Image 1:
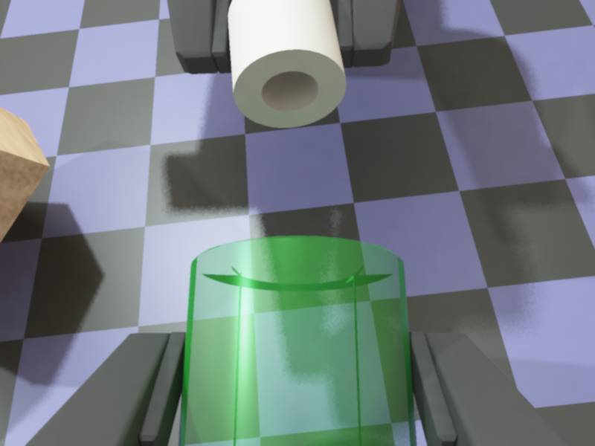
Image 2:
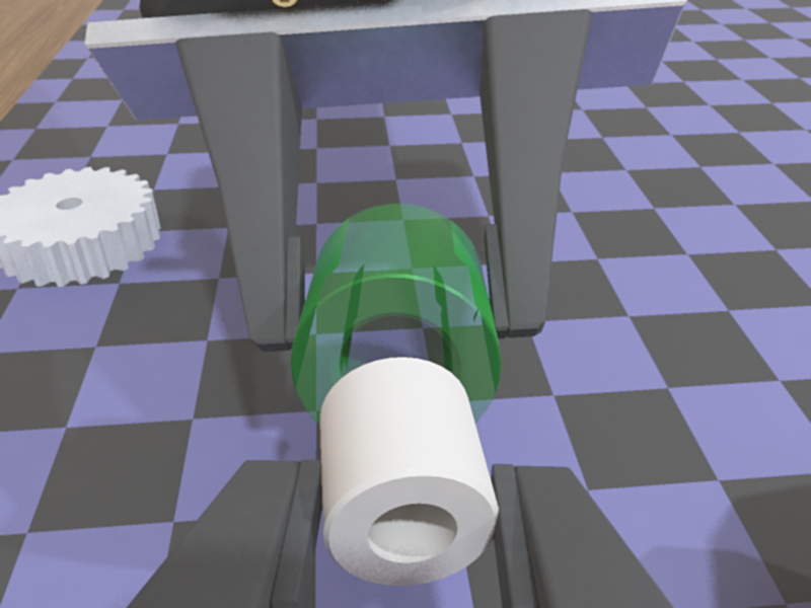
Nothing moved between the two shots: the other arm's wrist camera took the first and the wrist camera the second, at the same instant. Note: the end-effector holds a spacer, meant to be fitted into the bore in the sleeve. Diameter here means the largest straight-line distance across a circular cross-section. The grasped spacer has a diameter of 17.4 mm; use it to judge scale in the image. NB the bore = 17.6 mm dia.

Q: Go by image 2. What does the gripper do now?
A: Swing the spacer's back end 7° to the left and 8° toward the viewer, pivoting on its leading end. Move the spacer 9.6 mm away from the viewer. Then slide it straight in.
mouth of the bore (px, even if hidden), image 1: (297, 268)
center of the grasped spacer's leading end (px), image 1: (290, 92)
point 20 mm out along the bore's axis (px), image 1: (297, 152)
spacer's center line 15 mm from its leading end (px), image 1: (280, 23)
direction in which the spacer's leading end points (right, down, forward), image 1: [0.11, 0.88, -0.47]
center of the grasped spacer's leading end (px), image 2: (395, 416)
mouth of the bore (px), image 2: (395, 371)
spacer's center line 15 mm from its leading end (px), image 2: (410, 519)
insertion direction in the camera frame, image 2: [0.01, -0.45, 0.89]
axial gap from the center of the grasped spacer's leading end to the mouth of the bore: 25.4 mm
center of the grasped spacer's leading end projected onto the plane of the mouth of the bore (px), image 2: (398, 315)
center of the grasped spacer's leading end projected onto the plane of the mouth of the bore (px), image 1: (289, 250)
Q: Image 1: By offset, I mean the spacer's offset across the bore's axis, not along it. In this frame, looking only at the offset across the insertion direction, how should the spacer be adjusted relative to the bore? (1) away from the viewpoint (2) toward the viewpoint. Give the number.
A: 1
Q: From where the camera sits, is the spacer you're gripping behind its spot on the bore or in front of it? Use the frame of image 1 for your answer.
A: In front
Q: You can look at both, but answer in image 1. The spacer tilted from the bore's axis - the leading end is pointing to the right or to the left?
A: right
